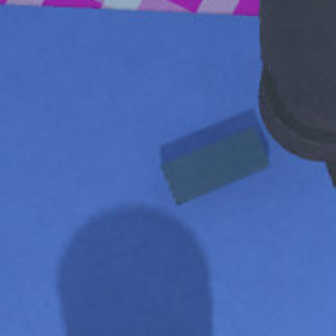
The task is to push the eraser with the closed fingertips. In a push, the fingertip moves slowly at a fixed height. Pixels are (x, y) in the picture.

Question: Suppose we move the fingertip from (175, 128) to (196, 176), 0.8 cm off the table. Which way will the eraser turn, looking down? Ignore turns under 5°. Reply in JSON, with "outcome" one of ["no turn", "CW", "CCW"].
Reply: {"outcome": "CCW"}
